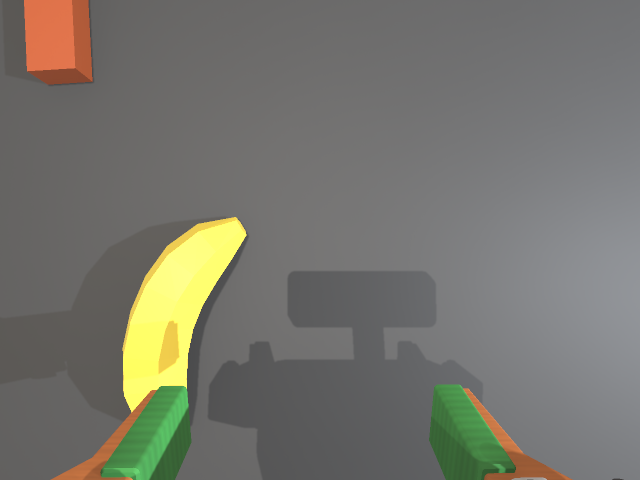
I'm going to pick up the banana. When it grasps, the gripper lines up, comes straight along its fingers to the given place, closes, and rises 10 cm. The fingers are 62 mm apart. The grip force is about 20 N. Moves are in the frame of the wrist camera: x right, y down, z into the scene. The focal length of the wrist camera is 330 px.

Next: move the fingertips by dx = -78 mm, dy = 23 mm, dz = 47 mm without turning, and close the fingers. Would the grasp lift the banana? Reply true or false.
false

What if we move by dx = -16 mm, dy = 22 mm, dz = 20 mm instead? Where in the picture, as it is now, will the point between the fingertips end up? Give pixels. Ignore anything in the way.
(263, 450)

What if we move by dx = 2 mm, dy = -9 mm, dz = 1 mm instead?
(319, 376)

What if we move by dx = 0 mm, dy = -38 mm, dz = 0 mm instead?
(311, 265)

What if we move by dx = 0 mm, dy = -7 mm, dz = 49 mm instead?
(314, 333)

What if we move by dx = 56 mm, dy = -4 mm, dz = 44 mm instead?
(458, 343)

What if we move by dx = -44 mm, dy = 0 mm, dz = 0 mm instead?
(141, 413)

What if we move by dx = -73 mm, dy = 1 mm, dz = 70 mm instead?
(159, 337)

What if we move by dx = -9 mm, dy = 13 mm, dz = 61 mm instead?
(294, 369)
